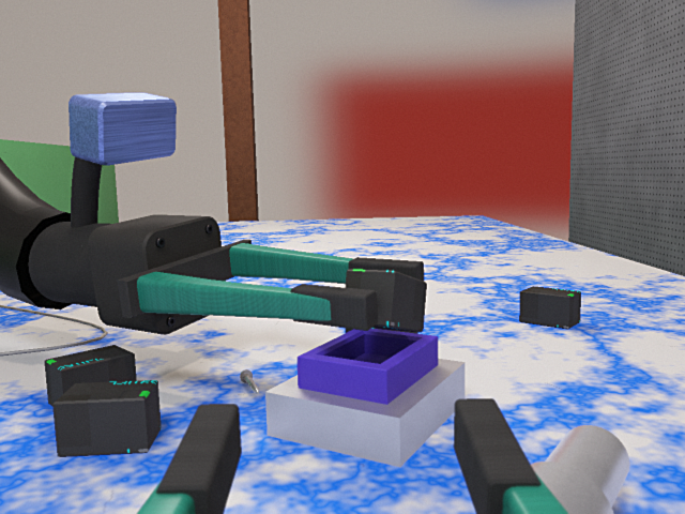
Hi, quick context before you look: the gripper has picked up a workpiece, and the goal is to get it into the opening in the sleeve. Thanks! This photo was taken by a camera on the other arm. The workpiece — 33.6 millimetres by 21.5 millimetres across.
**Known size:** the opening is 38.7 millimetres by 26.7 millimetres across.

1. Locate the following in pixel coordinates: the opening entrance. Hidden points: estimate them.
(370, 345)

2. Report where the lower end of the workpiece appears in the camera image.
(383, 328)

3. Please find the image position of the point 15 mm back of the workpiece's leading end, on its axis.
(387, 292)

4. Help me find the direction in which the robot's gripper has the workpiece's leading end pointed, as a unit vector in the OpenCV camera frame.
[-0.10, 0.99, -0.14]

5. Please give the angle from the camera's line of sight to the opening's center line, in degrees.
74

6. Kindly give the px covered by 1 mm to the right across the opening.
2.4

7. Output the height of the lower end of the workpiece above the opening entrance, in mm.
8.2

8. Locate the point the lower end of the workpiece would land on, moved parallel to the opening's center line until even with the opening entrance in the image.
(384, 347)

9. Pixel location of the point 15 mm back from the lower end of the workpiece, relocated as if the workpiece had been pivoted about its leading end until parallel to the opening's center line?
(383, 292)

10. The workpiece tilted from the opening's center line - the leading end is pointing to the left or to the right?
Left

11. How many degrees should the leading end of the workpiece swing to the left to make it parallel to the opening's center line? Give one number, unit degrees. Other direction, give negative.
-6

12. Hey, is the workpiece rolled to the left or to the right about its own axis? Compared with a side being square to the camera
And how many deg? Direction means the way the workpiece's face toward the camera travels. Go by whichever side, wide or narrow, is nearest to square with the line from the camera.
26° left

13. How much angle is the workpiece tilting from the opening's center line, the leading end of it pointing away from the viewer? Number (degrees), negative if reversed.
-16

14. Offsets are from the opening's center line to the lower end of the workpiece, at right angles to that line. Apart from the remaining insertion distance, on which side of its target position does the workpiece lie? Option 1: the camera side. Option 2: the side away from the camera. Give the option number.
1

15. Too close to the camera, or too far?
Too close.
